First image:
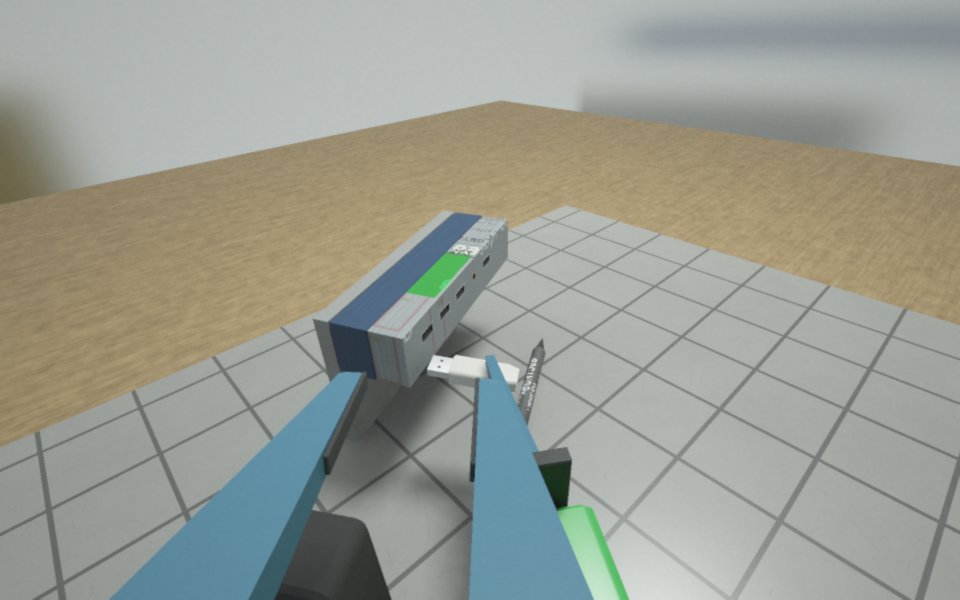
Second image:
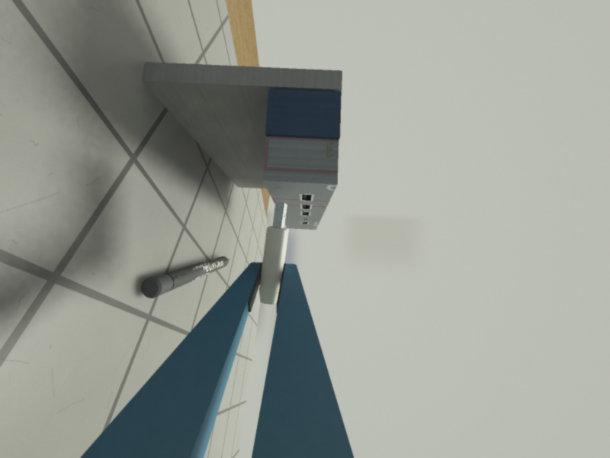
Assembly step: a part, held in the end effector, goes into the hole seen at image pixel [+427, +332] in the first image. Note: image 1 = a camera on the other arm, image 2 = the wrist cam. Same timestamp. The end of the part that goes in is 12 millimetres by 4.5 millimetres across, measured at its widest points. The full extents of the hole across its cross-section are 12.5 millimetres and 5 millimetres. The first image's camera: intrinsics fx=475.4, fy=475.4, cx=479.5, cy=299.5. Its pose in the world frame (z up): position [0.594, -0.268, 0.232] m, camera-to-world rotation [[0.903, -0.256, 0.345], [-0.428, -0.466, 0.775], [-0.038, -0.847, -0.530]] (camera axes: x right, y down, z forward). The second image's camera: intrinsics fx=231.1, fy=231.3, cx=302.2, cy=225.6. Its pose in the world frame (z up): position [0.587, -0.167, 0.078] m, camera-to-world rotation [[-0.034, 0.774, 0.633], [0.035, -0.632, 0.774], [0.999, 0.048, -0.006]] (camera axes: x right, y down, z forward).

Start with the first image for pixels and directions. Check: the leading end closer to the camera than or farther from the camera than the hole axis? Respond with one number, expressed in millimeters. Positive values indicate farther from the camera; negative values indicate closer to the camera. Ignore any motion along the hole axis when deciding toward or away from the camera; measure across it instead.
-0.6

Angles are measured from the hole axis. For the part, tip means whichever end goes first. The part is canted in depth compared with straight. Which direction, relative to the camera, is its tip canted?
Toward the camera

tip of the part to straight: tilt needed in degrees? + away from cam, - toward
+11°

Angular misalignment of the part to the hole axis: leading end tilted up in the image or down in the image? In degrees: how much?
3 degrees down

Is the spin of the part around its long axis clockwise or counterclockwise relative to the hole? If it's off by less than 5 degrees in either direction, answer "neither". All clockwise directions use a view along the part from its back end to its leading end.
neither

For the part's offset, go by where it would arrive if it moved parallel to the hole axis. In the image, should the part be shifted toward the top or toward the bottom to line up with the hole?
Toward the top
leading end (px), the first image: (430, 365)
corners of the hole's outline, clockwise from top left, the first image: (432, 322), (432, 330), (422, 342), (421, 335)
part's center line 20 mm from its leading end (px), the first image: (466, 371)
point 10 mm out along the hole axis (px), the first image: (443, 336)
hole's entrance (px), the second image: (306, 197)
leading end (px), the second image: (281, 203)
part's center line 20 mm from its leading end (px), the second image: (276, 243)
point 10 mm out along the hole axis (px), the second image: (305, 215)
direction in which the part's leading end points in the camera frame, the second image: [0.13, -0.99, -0.04]
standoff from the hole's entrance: 6.5 mm
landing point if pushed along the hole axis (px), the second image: (282, 190)
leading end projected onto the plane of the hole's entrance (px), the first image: (419, 362)

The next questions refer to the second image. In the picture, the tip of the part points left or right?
right

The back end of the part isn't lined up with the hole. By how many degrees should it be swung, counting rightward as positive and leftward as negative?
+4°

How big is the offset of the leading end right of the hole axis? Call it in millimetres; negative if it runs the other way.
-12.7
